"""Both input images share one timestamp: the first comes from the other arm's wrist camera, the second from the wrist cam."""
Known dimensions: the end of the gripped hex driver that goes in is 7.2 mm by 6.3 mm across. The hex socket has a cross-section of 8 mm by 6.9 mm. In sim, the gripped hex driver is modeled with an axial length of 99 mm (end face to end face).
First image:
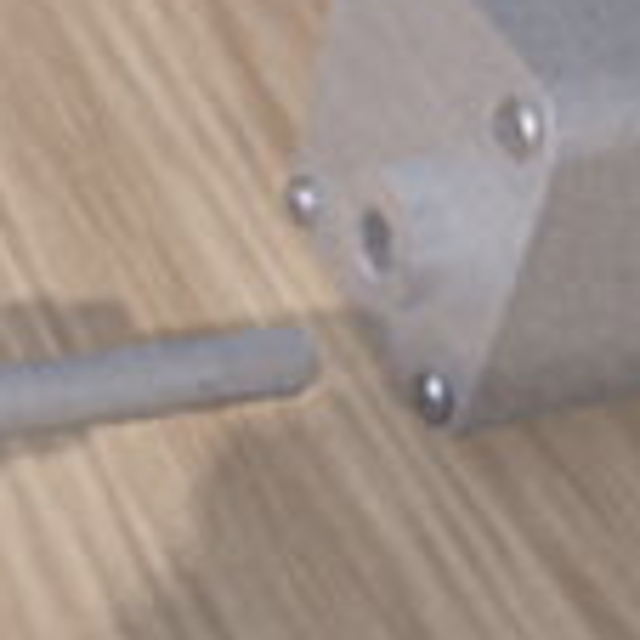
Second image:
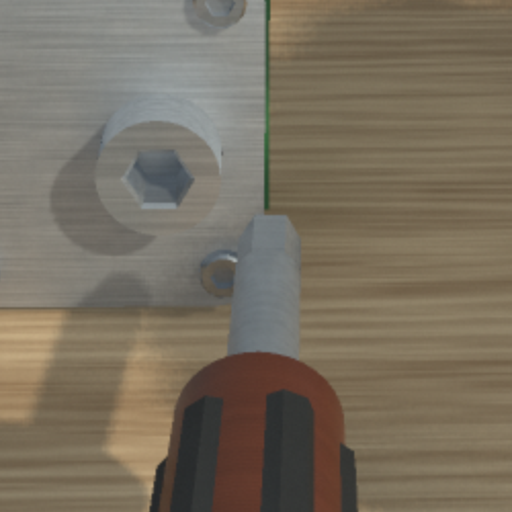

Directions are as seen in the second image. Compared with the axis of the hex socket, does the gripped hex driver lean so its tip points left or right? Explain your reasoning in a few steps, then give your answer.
Tip at [270, 237]
30 mm back along its center line: [261, 373]
If it were straight, that would be at [276, 378]
The difference has a component of 15.0 px left
At about 10.25 px/mm, that's 15.0 / 10.25 = 1.5 mm
Its rear end leans asin(1.5 / 30) = 3° that way, so its tip points right
Answer: right

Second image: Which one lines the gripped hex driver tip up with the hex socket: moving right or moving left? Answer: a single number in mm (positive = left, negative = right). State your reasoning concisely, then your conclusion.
Tip at [270, 237], hex socket at [158, 179]
Gap along the axis ≈ 14.8 mm
Pushed straight in, it lands at [267, 183]
Its miss has a component of 109.6 px right
Scale that way ≈ 8.04 px/mm
Offset = 109.6 / 8.04 = 13.6 mm
Answer: 13.6

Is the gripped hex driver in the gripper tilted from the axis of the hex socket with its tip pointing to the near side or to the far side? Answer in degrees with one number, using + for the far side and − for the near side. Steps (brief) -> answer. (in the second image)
Tip at [270, 237]
30 mm back along its center line: [261, 373]
If it were straight, that would be at [276, 378]
The difference has a component of 4.0 px to the near side
At about 8.64 px/mm, that's 4.0 / 8.64 = 0.5 mm
Its rear end leans asin(0.5 / 30) = 1° that way, so its tip points to the far side
Answer: 1

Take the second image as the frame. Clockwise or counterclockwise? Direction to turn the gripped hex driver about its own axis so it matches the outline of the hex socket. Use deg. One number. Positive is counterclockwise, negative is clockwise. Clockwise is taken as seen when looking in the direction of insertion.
1

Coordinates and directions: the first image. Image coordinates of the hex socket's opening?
[372, 242]

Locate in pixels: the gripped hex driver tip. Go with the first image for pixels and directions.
[302, 359]

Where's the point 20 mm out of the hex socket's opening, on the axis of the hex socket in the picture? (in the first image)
[201, 272]

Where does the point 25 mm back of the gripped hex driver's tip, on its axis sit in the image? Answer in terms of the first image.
[62, 394]

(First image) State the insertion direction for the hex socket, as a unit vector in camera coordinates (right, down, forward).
[0.93, -0.14, 0.33]

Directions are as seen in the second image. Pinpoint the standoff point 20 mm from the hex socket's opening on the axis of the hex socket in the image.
[149, 254]

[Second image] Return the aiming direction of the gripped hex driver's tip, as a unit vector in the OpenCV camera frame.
[0.04, -0.50, 0.87]

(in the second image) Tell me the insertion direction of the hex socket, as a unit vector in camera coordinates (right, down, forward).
[-0.01, -0.51, 0.86]

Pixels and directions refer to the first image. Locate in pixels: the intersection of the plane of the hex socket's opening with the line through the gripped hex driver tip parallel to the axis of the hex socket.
[431, 333]

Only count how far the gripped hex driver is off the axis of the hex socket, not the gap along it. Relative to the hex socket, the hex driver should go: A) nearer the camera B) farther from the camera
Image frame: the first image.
B
